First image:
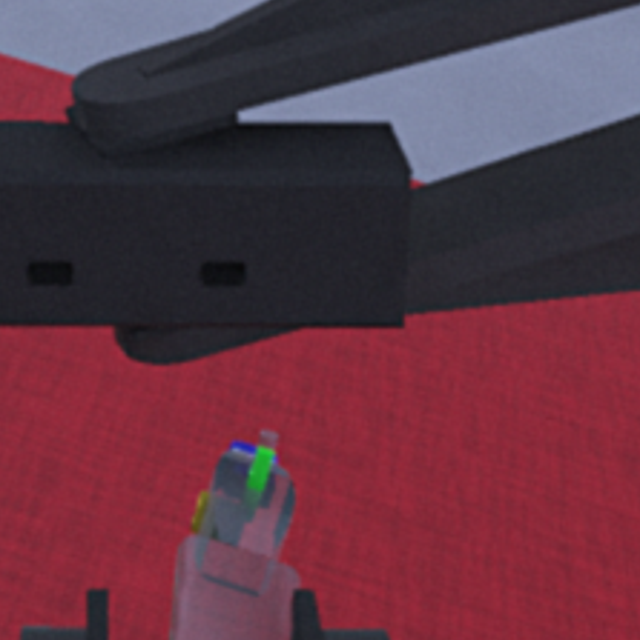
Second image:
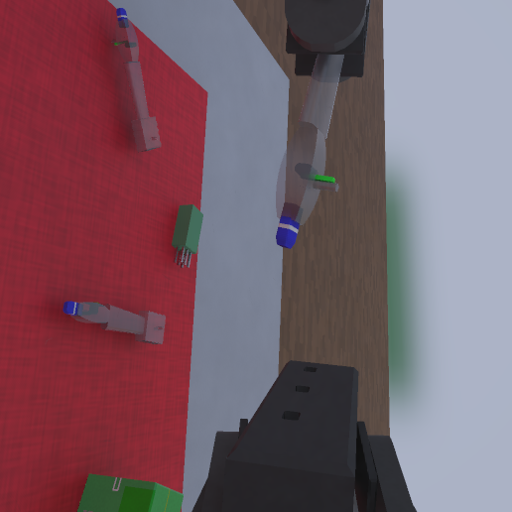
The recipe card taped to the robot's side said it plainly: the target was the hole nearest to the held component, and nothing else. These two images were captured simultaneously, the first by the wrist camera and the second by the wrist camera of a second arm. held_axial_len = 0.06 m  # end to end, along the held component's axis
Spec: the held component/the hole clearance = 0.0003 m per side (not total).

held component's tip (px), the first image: (252, 454)
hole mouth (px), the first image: (223, 274)
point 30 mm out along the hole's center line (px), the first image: (244, 421)
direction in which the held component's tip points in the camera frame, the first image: [0.15, -0.12, 0.98]
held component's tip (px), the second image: (283, 246)
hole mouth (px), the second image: (291, 415)
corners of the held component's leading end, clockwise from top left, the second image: (276, 244), (285, 245), (291, 249), (282, 247)
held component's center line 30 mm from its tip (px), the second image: (322, 92)
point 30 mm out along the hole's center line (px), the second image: (302, 248)
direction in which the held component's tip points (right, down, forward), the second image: [-0.24, 0.96, -0.14]
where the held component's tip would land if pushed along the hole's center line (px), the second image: (272, 414)
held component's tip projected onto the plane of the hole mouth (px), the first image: (229, 302)
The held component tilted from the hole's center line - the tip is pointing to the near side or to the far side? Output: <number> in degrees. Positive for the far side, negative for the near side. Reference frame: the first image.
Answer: 10
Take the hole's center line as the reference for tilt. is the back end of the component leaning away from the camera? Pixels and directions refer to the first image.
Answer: no
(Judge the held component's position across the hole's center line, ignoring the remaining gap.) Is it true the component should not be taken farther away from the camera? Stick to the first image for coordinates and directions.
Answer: Yes
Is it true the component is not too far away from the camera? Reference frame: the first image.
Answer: No
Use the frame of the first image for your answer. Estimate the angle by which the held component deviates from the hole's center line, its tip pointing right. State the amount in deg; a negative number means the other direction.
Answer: 6
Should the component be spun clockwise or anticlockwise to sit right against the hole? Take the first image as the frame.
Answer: anticlockwise
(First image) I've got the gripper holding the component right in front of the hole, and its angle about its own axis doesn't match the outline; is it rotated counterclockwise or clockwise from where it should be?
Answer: It's rotated 15° clockwise from where it should be.
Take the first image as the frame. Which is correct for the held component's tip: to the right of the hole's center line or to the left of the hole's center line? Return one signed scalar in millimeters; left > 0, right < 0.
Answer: 0
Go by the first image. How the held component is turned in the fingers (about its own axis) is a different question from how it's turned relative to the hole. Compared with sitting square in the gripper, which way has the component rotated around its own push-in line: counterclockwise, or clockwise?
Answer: It has rotated clockwise, by 16 degrees.
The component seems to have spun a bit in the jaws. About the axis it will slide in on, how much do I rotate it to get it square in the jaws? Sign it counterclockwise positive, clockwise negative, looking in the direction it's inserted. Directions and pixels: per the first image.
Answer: 16°
